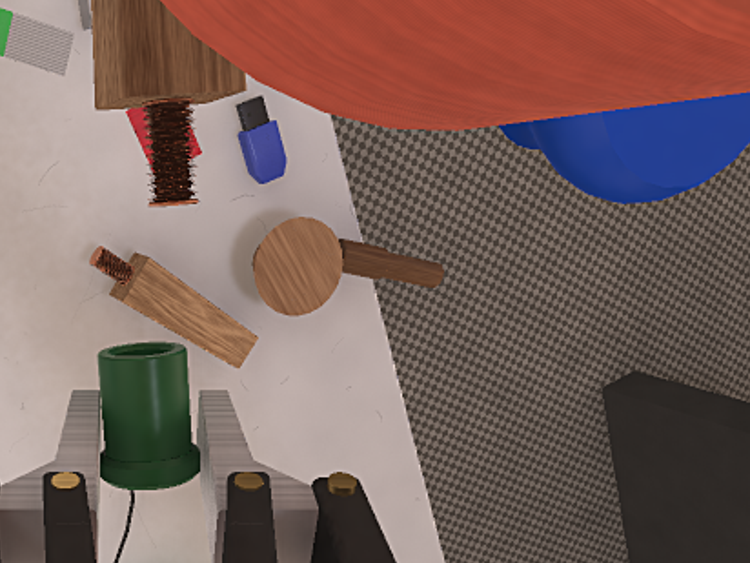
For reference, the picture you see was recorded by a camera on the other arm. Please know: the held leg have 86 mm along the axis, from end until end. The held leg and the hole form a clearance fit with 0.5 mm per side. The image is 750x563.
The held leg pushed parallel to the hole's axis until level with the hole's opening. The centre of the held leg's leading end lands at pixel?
(181, 340)
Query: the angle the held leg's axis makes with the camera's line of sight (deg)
89
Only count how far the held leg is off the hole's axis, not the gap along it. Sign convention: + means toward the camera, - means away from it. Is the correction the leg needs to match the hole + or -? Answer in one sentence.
The correction is +.
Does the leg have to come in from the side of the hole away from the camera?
Yes
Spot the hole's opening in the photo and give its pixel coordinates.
(141, 349)
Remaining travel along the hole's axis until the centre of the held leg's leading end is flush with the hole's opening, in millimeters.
25.7 mm
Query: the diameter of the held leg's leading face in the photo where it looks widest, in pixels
51
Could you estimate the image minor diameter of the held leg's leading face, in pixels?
1
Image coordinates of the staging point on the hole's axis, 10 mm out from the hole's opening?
(137, 296)
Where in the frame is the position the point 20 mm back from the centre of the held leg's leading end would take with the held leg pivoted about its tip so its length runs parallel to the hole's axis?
(167, 91)
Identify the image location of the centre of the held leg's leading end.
(173, 205)
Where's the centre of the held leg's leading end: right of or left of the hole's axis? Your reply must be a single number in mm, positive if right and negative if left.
7.7
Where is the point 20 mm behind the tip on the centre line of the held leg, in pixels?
(167, 91)
